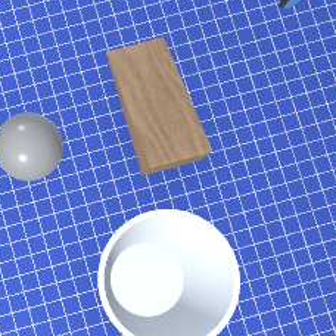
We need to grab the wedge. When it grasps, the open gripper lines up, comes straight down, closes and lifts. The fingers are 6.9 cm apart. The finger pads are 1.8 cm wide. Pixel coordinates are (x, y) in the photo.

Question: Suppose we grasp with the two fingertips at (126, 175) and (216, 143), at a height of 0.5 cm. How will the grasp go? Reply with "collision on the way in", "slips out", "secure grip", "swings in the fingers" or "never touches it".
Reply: secure grip
